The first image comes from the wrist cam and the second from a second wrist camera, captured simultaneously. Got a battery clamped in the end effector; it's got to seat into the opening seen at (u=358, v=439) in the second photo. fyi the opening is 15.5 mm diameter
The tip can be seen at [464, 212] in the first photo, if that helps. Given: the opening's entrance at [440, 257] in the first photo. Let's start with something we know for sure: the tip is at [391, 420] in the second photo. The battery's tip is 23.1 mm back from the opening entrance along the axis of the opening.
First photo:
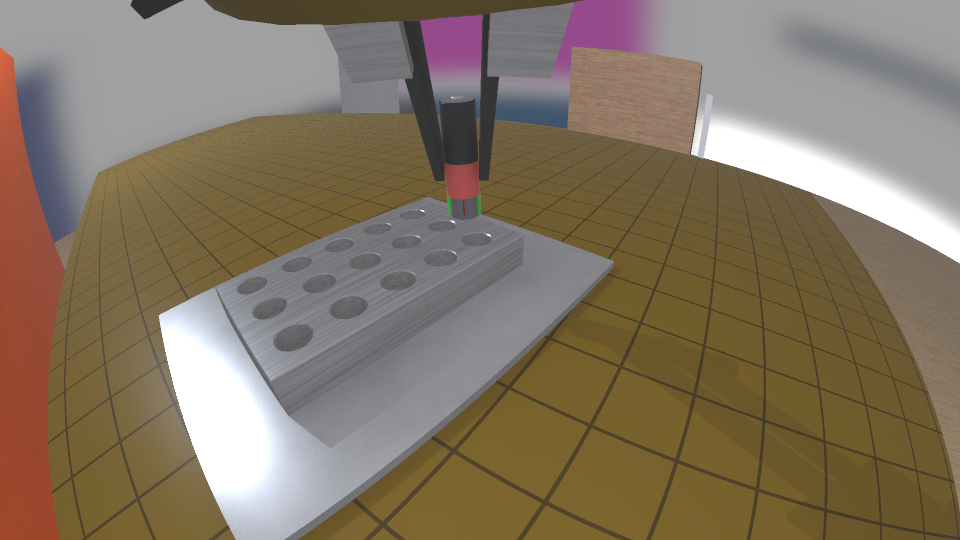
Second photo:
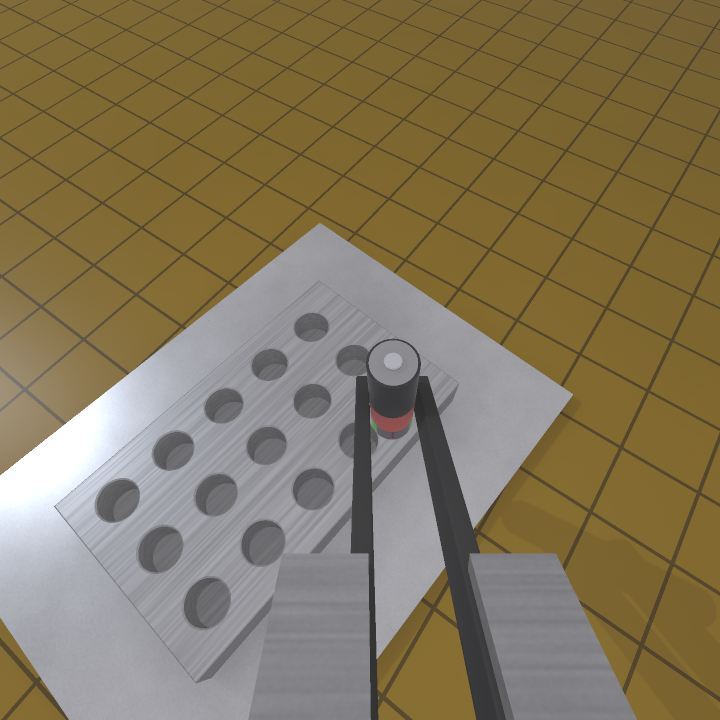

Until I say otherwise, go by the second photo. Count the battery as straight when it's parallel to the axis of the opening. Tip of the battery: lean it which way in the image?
Left
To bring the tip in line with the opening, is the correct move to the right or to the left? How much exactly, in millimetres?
11.9 mm left
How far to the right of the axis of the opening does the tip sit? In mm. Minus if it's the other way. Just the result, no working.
+11.9
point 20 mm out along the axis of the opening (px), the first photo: [438, 218]
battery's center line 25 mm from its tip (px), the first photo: [461, 159]
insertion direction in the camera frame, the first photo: [0.00, 0.85, 0.52]
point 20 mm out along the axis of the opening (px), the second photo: [358, 420]
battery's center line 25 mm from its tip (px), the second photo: [392, 395]
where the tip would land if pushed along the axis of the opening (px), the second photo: [388, 442]
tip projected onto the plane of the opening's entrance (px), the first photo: [465, 258]
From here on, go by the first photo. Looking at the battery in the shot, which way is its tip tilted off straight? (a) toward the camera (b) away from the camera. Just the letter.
b
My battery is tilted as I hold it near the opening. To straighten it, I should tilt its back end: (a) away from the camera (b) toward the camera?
a
